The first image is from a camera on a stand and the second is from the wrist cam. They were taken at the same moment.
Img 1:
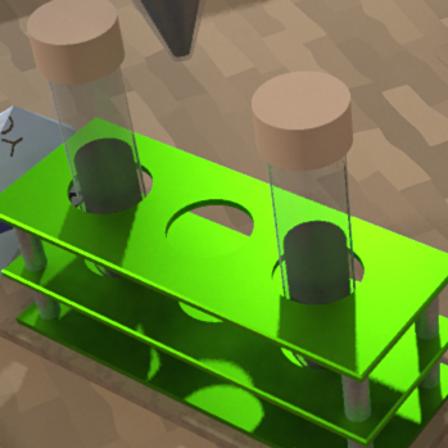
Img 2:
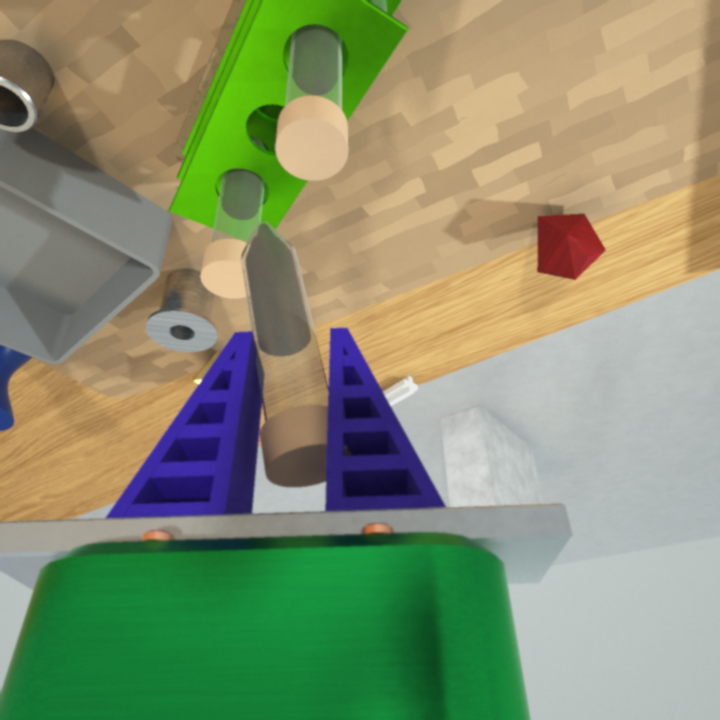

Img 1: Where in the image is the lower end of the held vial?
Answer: [182, 57]
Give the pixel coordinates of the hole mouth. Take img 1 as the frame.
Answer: [209, 227]
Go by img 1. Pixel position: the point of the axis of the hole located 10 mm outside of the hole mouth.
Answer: [203, 189]
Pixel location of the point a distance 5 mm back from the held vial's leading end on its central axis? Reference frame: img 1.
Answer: [177, 31]
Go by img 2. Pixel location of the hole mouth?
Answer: [275, 131]
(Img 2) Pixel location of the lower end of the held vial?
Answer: [262, 226]
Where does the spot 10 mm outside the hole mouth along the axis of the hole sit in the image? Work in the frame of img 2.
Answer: [273, 151]
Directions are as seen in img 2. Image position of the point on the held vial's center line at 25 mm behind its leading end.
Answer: [275, 291]
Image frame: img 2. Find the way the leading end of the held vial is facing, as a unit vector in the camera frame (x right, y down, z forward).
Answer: [-0.23, -0.78, 0.59]
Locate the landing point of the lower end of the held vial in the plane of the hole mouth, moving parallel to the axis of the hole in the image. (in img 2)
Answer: [272, 132]
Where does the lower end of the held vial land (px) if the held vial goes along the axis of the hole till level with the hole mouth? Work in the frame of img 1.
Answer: [211, 230]
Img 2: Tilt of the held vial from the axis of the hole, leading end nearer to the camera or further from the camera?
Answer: further
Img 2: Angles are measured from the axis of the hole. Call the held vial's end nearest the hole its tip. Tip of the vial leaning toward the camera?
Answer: No
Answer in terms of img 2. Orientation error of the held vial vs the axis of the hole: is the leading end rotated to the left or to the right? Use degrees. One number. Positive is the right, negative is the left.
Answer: -11
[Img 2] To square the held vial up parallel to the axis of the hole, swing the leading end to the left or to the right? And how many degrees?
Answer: right, 11°
